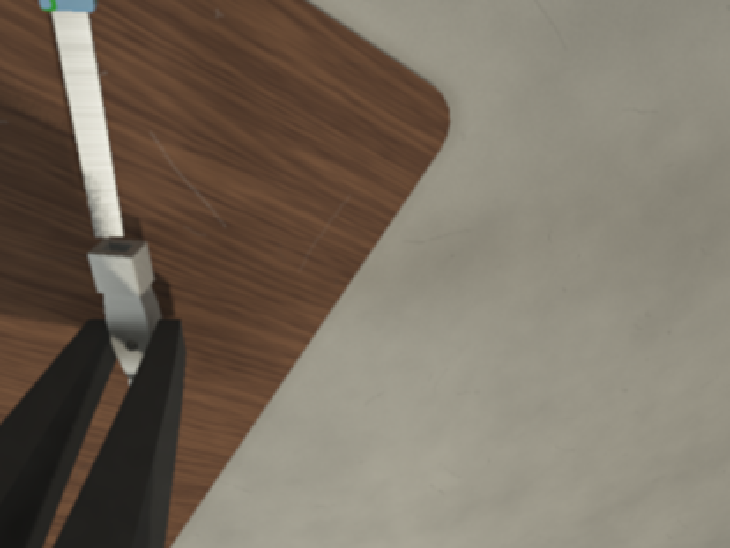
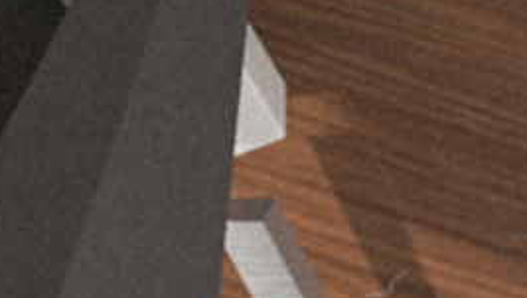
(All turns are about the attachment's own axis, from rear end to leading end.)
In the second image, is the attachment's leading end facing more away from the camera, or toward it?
away
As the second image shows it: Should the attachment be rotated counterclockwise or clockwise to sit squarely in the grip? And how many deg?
clockwise, 11°
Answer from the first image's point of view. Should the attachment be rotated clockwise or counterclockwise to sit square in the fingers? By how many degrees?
counterclockwise, 11°
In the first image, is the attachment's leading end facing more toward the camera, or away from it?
toward
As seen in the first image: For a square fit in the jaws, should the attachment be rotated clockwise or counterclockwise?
counterclockwise
